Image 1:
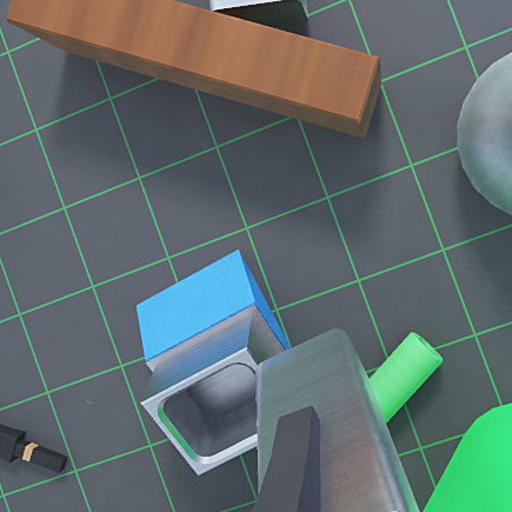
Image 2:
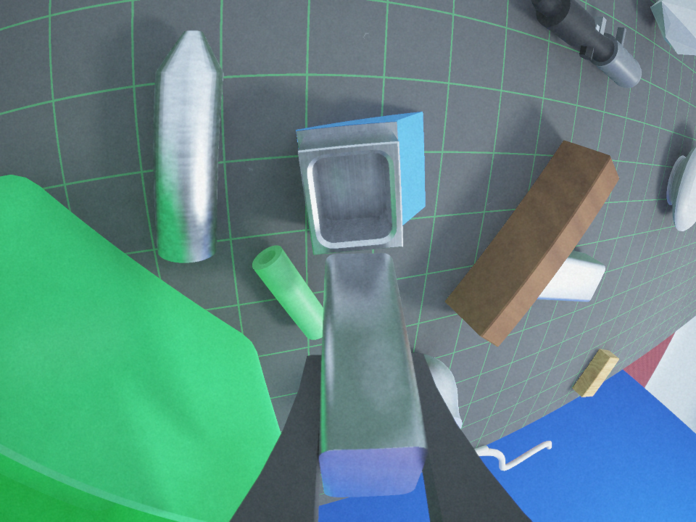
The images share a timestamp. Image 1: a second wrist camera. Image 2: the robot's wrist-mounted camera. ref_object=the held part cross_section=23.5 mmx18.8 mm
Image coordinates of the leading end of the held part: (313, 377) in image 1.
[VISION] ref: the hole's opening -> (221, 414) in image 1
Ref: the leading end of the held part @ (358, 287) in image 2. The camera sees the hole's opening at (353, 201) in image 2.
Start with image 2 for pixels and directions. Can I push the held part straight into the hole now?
Not yet. Swing the held part's tail end 5° to the near side, pivoting on its tip. Roll it 5° counterclockwise, as seen from its tail end. Shift the held part 25 mm to the near side. Then slide it straight in.
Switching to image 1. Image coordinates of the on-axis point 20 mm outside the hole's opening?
(210, 473)
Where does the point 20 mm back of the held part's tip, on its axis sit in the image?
(323, 428)
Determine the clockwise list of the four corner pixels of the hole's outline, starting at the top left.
(156, 407), (243, 361), (285, 422), (201, 464)
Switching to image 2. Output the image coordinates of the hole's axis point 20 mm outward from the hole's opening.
(356, 235)
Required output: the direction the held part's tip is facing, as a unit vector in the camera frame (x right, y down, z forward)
[-0.02, -0.57, 0.82]
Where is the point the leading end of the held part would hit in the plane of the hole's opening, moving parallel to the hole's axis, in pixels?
(358, 282)
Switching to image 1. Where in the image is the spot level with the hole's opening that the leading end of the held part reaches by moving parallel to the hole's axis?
(312, 371)
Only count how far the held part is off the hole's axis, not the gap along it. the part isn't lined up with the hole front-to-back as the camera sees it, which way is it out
forward, toward the camera
